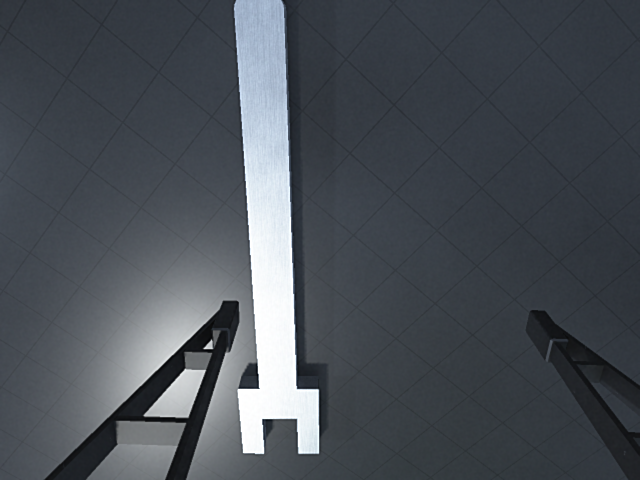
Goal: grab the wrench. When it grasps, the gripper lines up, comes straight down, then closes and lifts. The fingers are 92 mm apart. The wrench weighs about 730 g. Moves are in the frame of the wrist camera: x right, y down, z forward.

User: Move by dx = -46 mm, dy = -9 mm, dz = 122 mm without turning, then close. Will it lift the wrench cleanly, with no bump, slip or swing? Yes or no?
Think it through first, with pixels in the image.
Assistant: Open fingertips: (192, 264) and (354, 270)
Their height above the table: 8 mm
Way in: clear.
The fingers overlap it by 5 mm from their tips.
Width at the pads: 22 mm
Once gripped, the pads press on it head-on.
Weight: about 730 g
Center of mass: (274, 282), 10 mm horizontally from the middle of where it's gripped
The pads can hold that.
Answer: Yes
